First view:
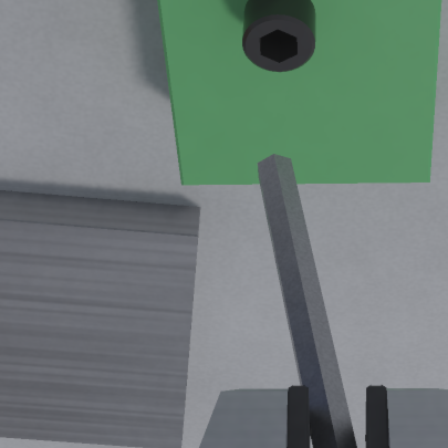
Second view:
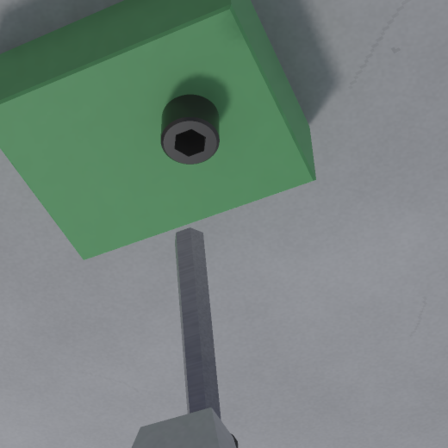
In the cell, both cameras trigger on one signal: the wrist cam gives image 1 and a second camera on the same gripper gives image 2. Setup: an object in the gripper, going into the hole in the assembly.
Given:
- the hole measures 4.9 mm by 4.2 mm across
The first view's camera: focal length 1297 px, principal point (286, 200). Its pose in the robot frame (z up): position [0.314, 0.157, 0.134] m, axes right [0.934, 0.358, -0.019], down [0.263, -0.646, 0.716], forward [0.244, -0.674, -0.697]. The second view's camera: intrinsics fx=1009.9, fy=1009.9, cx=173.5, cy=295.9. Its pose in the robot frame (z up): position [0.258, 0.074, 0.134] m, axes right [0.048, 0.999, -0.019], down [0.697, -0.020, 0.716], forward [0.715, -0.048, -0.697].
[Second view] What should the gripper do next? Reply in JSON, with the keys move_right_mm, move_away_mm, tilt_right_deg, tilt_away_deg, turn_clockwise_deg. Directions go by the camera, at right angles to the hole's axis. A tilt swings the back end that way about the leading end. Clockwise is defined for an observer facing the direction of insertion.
{"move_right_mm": 0.0, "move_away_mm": 0.0, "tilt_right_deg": -4, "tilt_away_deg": -9, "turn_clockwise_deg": 0}

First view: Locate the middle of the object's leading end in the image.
(274, 166)

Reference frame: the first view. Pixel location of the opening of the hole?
(278, 46)

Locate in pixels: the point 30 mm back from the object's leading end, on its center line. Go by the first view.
(325, 405)

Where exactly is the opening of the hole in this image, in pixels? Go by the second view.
(190, 143)

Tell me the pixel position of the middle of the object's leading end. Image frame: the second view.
(188, 236)

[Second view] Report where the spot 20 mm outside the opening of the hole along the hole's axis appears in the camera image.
(188, 240)

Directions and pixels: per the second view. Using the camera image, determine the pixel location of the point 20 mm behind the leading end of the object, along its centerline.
(200, 371)

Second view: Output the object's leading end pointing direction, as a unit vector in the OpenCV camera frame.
[-0.06, -0.81, 0.58]

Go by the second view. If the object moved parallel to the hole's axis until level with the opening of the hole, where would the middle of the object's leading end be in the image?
(190, 142)

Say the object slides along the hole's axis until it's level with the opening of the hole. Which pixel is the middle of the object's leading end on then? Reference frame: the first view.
(278, 46)
